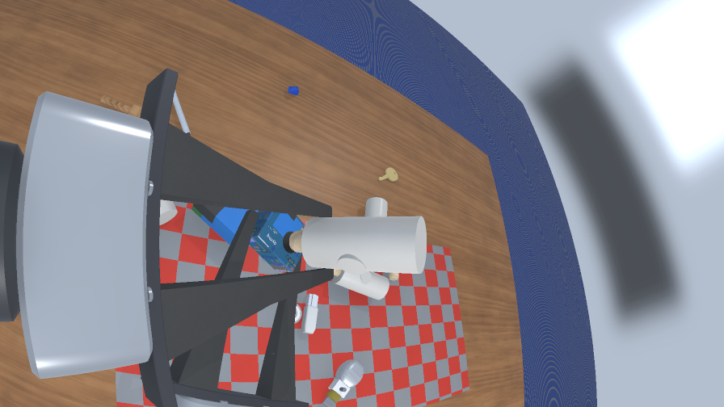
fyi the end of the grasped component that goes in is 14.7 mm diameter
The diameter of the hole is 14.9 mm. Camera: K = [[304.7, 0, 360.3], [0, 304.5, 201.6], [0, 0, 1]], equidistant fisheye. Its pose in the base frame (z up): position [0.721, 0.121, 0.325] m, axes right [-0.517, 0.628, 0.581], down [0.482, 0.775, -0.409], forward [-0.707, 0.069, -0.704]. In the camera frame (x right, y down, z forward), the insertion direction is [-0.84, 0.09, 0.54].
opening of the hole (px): (291, 242)
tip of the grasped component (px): (294, 241)
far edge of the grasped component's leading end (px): (299, 241)
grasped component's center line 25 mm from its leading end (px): (326, 242)
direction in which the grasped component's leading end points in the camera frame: [-0.92, 0.03, 0.39]
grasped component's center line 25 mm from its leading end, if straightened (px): (322, 240)
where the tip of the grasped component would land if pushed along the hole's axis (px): (284, 241)
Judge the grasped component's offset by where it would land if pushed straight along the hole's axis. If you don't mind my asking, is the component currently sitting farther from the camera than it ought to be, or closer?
closer
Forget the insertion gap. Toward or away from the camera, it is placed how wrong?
Too much toward the camera
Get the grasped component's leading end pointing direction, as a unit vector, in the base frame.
[0.21, -0.53, -0.82]
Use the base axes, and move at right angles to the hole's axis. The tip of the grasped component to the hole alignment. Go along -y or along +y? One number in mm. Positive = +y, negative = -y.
3.3
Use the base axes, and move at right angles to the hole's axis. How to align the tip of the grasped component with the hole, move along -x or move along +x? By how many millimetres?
4.5 mm -x
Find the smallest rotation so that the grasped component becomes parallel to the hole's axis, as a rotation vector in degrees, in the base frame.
[8, 7, -2]
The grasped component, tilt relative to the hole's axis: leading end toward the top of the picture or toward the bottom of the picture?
up
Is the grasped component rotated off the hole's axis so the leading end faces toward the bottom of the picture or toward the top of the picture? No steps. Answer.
up
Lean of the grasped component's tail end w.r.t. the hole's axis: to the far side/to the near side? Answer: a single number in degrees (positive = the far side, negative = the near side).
10
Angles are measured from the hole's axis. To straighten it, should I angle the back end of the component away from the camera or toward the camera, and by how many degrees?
Toward the camera, 10 degrees
